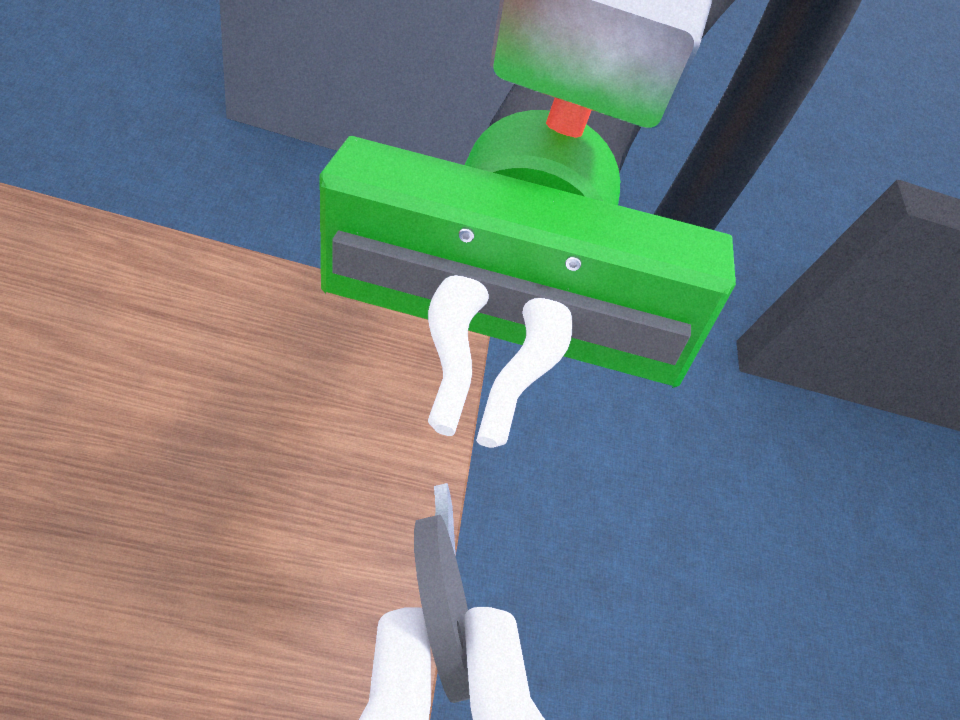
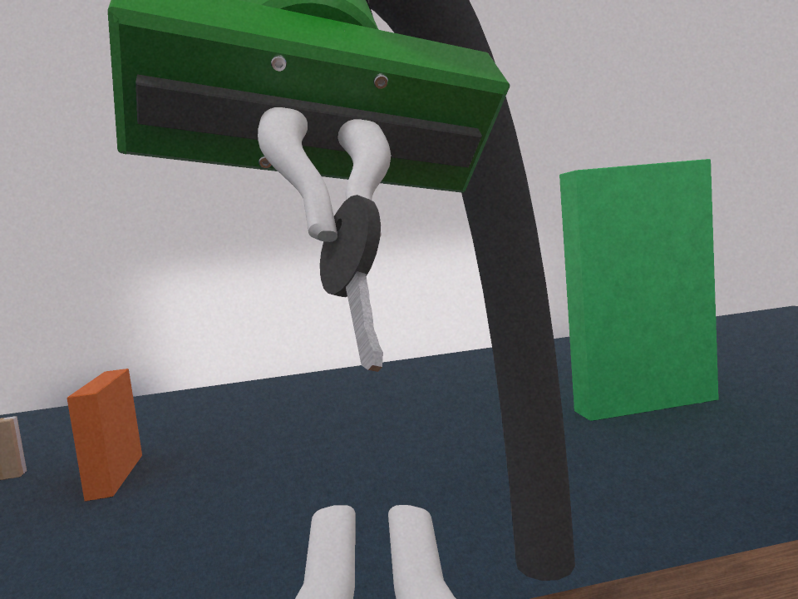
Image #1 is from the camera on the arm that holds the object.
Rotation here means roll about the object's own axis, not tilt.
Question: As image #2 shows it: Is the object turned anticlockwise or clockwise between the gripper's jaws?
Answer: Clockwise
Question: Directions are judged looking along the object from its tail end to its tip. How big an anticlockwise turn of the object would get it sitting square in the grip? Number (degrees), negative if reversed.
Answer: -16
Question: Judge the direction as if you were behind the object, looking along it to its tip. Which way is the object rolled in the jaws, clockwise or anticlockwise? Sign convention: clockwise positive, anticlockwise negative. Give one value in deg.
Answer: -16
